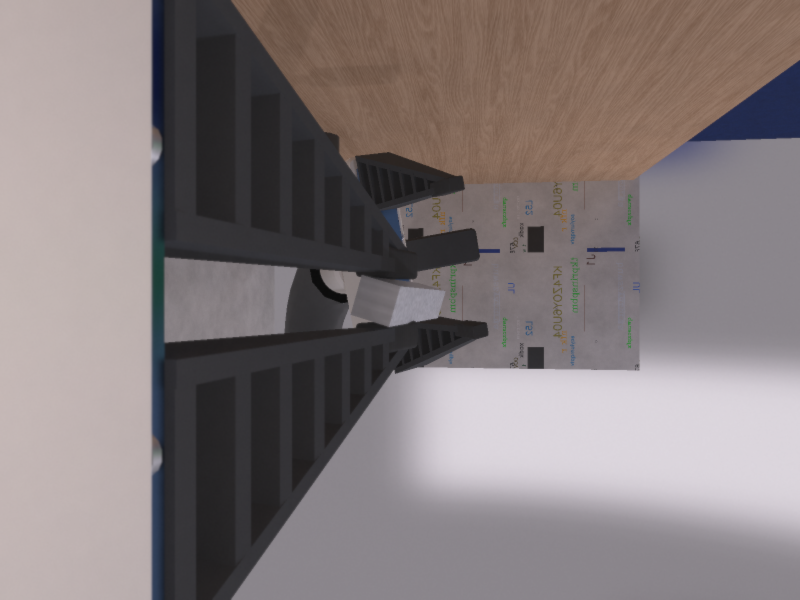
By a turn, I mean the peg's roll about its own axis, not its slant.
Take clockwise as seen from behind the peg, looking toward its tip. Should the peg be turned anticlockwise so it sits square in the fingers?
Yes
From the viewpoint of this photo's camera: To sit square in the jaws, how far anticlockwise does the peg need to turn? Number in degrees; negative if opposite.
+16
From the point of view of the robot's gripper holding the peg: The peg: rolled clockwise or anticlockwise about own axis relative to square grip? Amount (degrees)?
16 degrees clockwise
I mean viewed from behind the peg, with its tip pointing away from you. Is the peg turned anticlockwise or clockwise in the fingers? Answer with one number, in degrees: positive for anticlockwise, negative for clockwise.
-16
